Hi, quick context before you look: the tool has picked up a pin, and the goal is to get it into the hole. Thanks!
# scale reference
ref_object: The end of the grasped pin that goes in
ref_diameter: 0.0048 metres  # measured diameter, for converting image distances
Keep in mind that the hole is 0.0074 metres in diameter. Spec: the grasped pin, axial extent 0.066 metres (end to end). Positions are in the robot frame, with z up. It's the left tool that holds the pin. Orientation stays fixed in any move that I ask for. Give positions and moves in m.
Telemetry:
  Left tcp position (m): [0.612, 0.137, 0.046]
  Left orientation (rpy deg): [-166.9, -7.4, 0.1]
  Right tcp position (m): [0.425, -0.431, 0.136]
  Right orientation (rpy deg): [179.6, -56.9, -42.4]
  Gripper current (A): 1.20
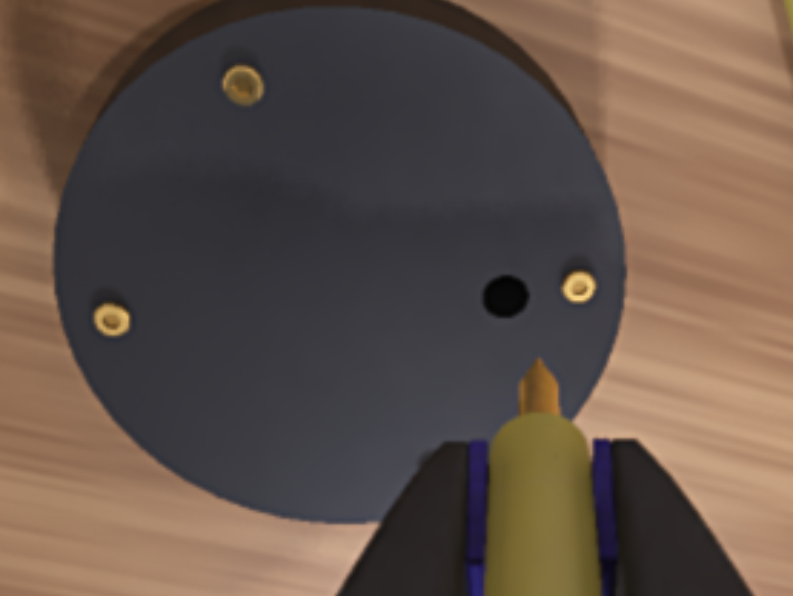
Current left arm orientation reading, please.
[-166.9, -7.4, 0.1]
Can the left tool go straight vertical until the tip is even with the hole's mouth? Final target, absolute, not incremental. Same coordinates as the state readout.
[0.612, 0.137, 0.011]
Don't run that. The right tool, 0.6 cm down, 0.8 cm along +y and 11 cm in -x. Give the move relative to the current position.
[-0.110, 0.008, -0.006]
